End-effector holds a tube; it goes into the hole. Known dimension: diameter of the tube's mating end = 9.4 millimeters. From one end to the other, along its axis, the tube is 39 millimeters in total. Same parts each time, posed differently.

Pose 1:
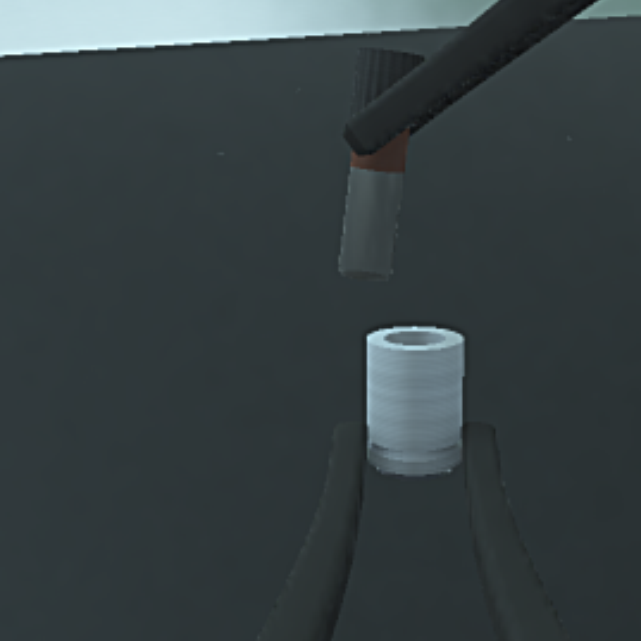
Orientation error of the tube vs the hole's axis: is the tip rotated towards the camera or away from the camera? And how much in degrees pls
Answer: 1° away
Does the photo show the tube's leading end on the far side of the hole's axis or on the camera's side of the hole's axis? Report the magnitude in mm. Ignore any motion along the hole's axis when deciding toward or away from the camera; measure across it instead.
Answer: 1.0 mm to the camera's side
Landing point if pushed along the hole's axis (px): (364, 339)

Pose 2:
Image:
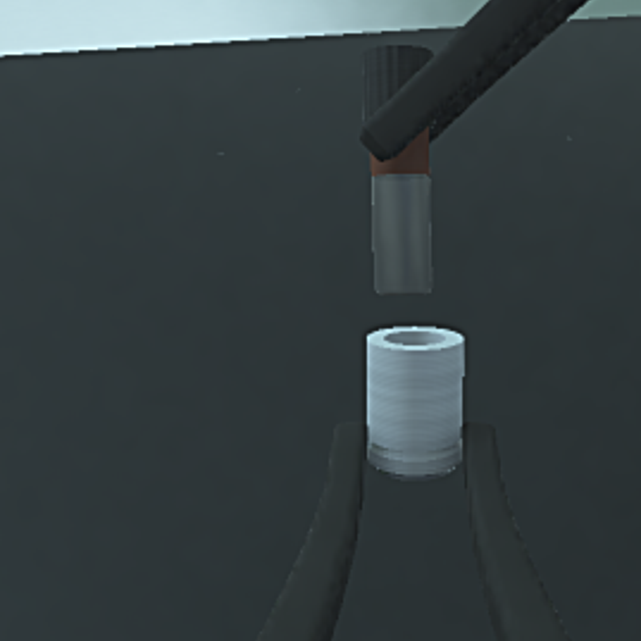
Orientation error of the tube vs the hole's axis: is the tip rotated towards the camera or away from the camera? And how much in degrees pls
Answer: 9° towards
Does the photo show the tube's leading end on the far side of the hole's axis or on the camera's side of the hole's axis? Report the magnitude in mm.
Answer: 14.7 mm to the camera's side
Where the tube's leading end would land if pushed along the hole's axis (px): (403, 359)

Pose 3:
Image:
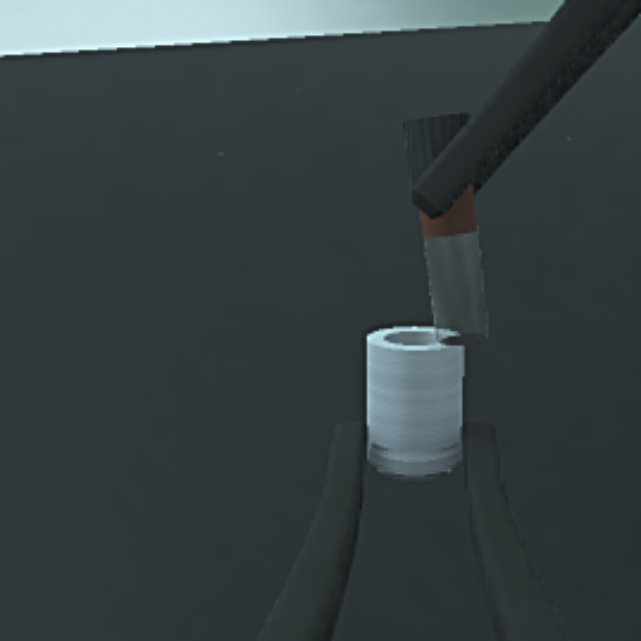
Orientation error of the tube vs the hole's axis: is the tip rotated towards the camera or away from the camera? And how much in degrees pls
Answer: 1° towards
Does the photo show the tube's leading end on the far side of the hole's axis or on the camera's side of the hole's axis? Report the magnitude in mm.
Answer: 3.6 mm to the camera's side
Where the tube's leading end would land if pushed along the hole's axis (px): (463, 343)

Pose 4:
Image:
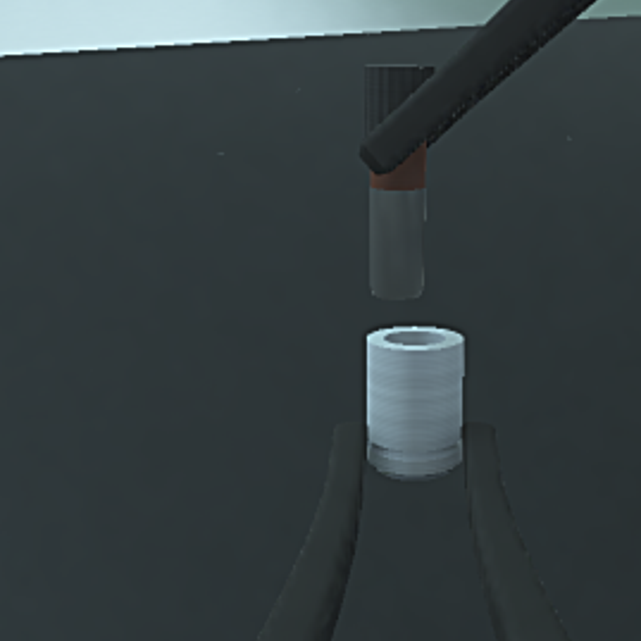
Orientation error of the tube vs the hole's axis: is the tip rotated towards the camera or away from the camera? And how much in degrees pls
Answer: 5° away
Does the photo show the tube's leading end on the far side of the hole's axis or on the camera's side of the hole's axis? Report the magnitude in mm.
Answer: 3.2 mm to the camera's side
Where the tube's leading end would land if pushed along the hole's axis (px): (396, 342)

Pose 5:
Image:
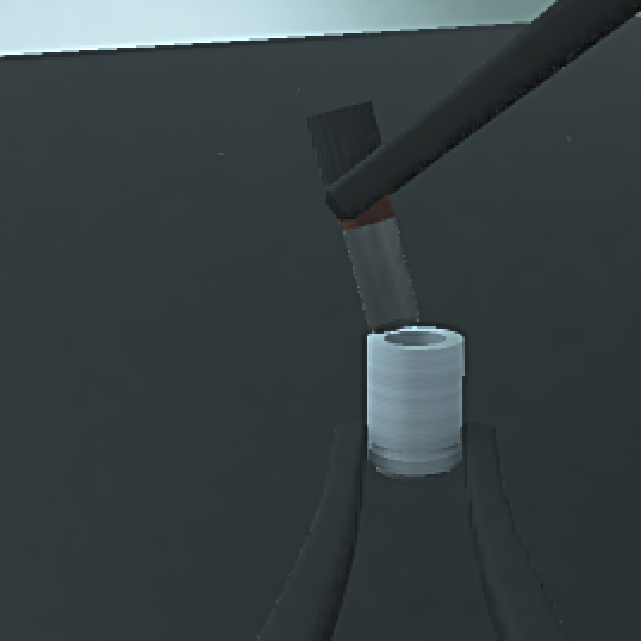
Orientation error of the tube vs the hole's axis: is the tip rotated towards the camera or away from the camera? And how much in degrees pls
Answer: 0°
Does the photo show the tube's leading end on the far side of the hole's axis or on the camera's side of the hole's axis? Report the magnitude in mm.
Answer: 2.2 mm to the camera's side
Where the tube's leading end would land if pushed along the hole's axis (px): (395, 340)

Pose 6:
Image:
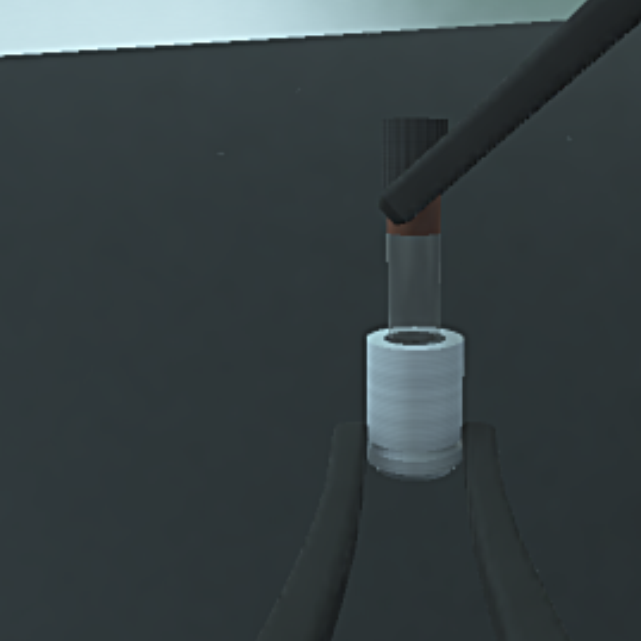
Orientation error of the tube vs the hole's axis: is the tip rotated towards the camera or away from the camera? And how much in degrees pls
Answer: 0°
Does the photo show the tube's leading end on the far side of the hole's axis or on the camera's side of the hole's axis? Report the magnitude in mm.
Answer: 0.0 mm
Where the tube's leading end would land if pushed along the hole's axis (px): (413, 337)

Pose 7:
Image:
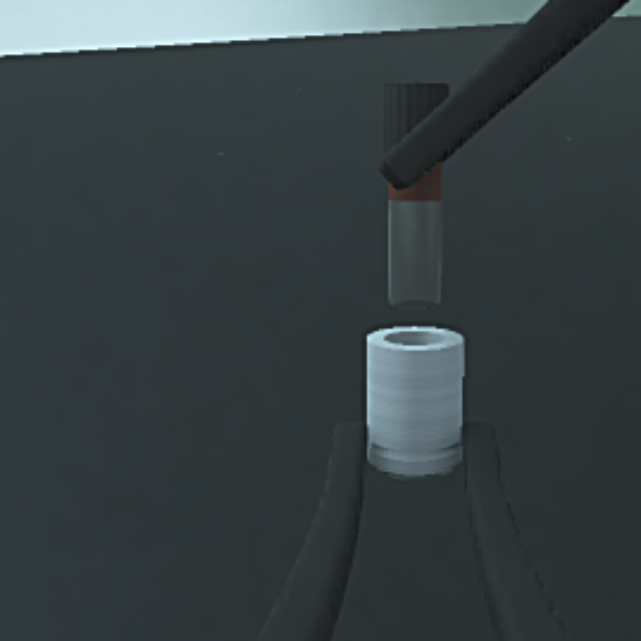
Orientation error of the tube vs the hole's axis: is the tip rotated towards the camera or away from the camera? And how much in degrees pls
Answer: 0°
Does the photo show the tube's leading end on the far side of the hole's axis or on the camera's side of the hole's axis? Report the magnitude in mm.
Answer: 0.0 mm
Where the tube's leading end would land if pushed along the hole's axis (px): (415, 337)

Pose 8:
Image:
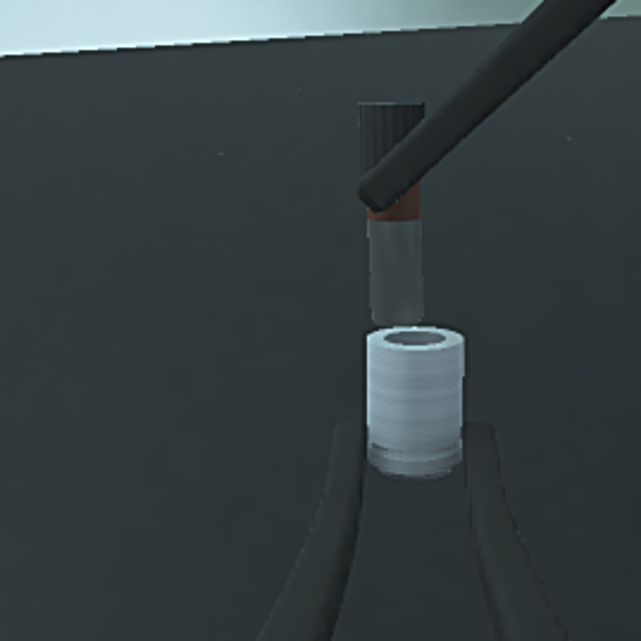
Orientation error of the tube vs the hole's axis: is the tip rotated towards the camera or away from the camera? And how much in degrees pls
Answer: 3° away
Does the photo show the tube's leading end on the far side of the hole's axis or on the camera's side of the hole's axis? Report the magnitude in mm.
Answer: 1.1 mm to the far side
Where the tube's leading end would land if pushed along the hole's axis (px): (397, 336)
